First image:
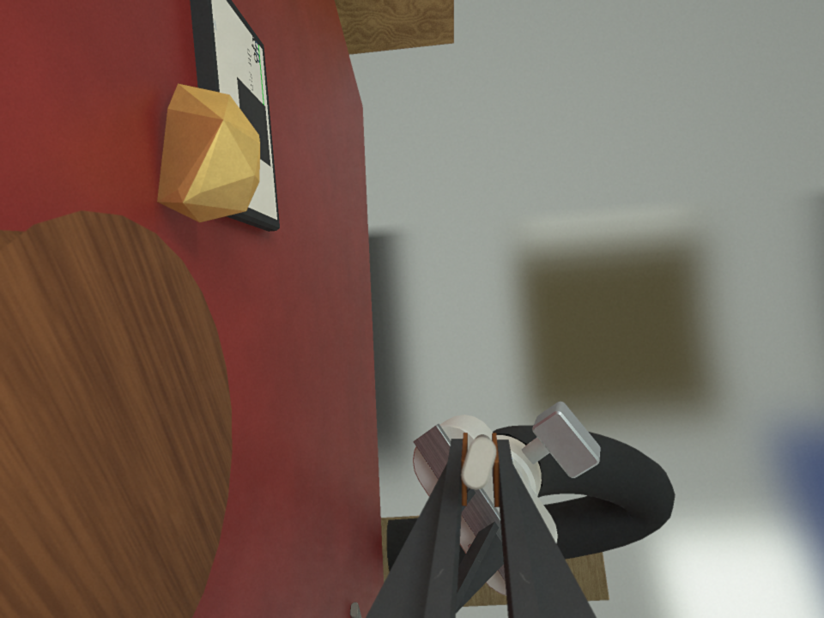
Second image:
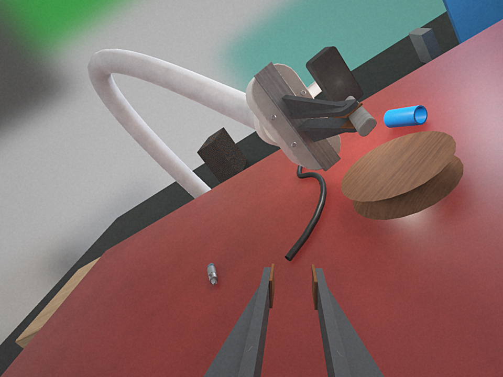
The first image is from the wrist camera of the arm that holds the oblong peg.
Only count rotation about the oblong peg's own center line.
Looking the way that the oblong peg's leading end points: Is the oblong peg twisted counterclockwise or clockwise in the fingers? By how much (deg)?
Clockwise, 17 degrees
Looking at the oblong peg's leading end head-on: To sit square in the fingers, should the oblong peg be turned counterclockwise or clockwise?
Clockwise
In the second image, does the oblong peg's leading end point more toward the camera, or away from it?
Toward
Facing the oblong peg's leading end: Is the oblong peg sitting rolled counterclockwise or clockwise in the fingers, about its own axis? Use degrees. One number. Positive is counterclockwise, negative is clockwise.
17
